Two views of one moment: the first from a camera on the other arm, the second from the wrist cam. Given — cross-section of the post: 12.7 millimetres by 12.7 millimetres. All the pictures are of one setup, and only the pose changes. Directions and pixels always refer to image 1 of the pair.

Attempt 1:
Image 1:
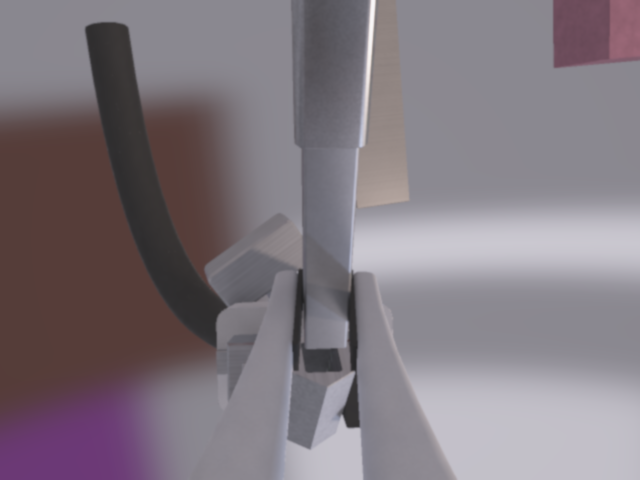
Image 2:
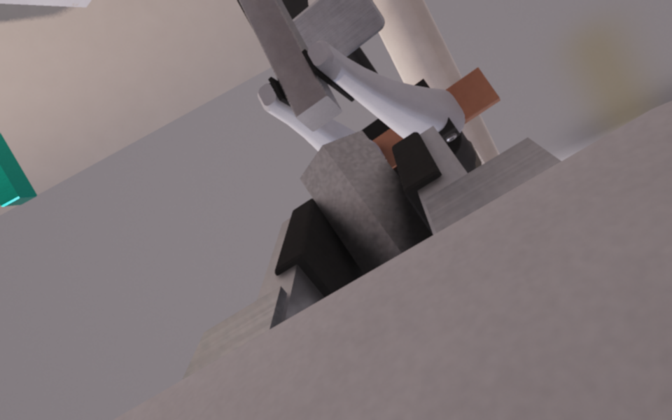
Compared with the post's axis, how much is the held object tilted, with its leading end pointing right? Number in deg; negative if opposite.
8

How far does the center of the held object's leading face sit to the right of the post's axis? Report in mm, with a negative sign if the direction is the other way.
-0.9

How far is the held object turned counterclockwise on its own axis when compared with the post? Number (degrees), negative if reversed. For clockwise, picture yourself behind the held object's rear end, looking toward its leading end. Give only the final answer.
-6
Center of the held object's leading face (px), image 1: (321, 356)
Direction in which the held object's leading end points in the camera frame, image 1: [0.16, -0.77, -0.62]

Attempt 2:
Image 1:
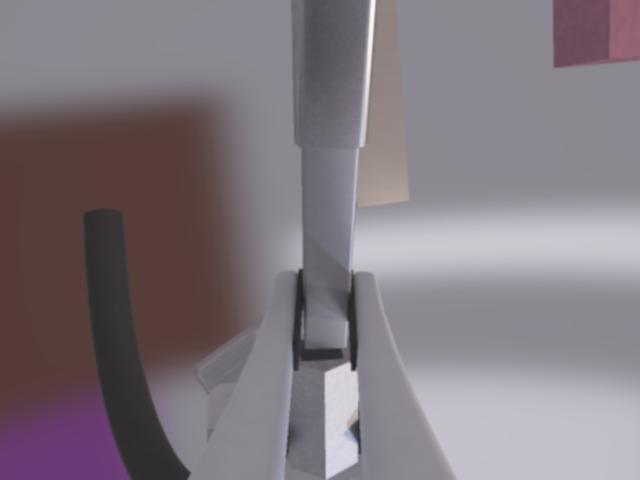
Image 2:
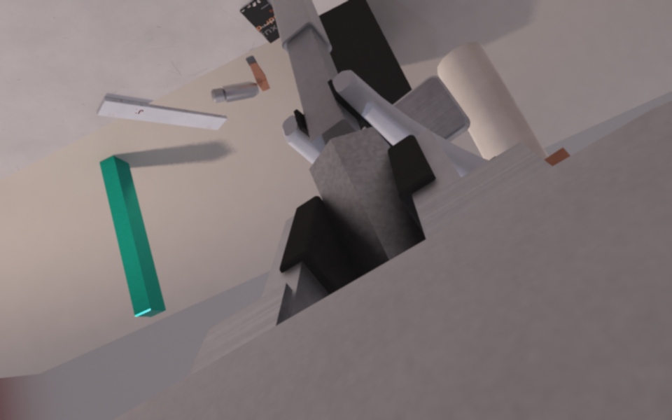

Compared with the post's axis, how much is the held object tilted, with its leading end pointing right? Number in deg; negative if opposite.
-2

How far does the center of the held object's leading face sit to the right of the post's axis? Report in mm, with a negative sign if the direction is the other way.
-1.2

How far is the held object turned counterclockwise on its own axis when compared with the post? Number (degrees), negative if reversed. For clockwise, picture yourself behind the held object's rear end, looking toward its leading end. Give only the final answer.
-3
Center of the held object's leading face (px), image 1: (320, 349)
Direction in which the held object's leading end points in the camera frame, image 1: [-0.01, -0.94, -0.33]

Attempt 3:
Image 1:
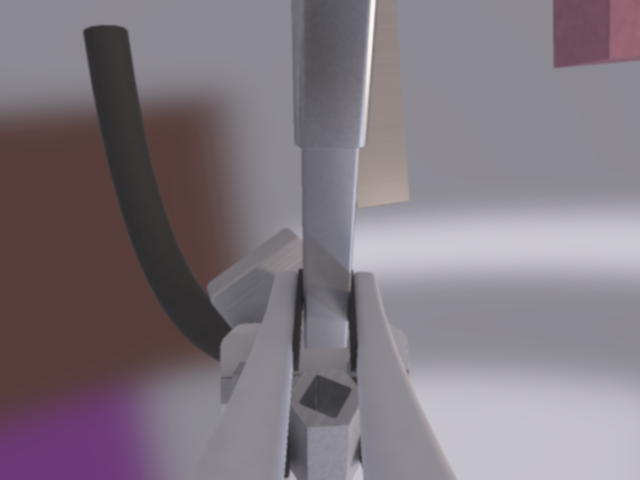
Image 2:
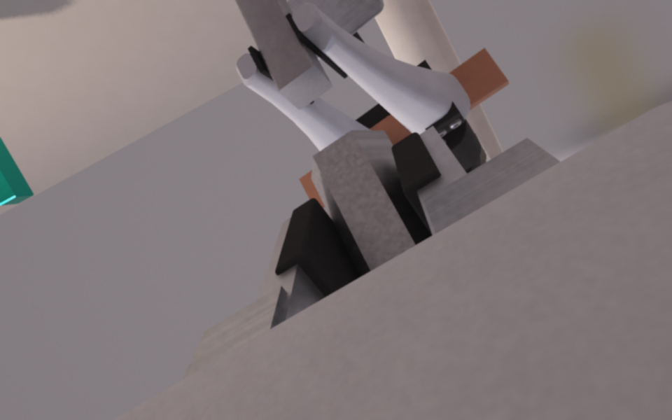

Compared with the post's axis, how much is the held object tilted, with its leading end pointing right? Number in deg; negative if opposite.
0

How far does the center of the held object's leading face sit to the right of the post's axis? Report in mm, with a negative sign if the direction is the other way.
0.9

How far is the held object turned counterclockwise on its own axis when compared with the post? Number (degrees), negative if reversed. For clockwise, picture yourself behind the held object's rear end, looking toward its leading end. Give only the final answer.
30
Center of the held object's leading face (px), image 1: (325, 395)
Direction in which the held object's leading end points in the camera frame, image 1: [0.01, -0.81, -0.58]

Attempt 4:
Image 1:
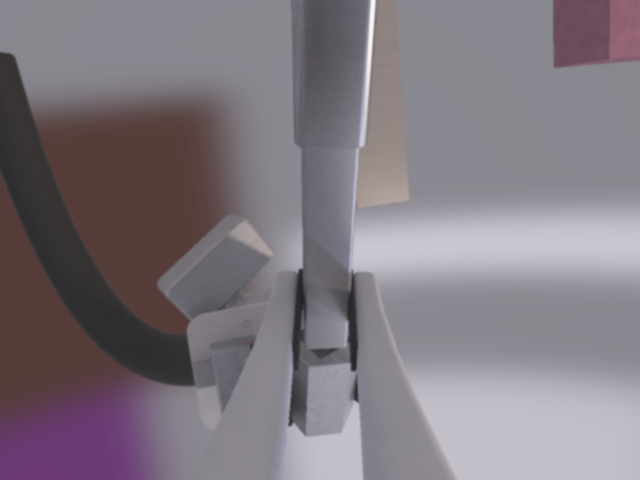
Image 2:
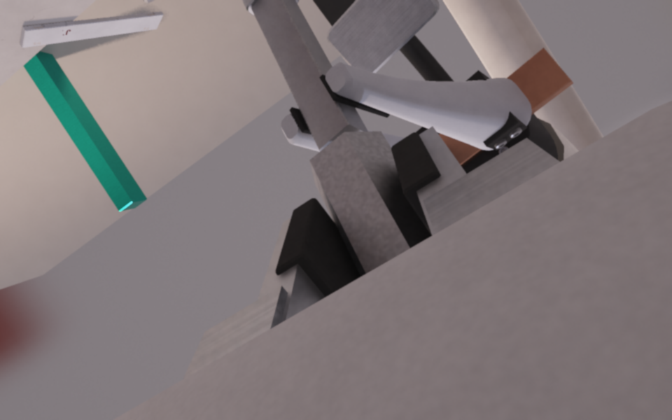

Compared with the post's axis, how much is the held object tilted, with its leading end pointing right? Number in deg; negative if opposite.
2

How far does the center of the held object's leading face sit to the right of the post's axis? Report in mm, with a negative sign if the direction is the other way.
-0.2

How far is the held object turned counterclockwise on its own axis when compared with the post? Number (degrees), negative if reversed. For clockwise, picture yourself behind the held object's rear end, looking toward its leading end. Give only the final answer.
-35
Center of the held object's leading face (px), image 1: (323, 336)
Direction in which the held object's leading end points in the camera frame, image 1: [0.04, -0.78, -0.63]
